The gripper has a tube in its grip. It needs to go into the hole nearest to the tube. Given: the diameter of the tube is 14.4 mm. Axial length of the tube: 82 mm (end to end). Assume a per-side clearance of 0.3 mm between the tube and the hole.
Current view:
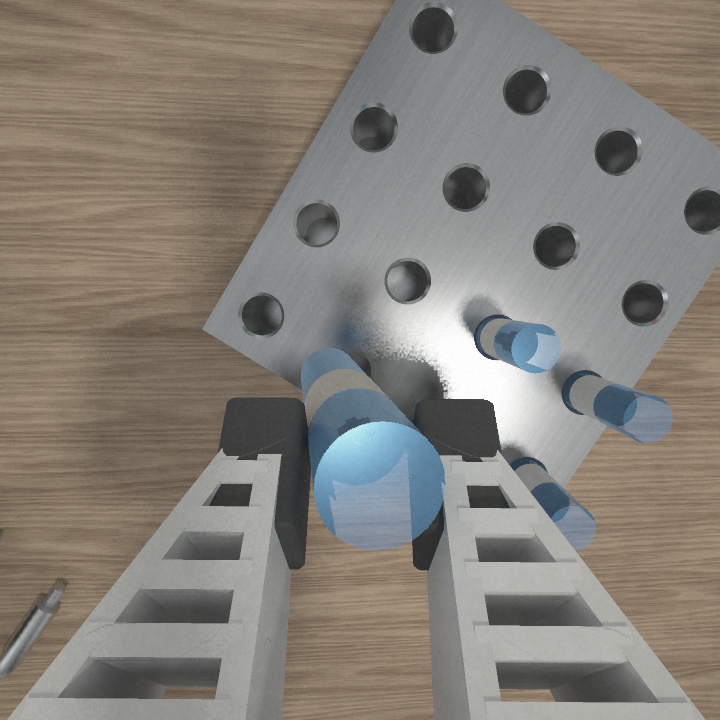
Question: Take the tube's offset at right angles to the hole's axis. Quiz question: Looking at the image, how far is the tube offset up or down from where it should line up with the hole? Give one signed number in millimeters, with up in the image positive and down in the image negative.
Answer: +7.5 mm
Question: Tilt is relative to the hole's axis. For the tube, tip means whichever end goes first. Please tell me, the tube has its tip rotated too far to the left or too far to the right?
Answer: Too far to the left.
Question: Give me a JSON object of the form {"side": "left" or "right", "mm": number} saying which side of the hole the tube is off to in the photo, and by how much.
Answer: {"side": "left", "mm": 4.7}
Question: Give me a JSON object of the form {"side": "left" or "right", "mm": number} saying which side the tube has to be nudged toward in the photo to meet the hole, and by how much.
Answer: {"side": "right", "mm": 4.7}
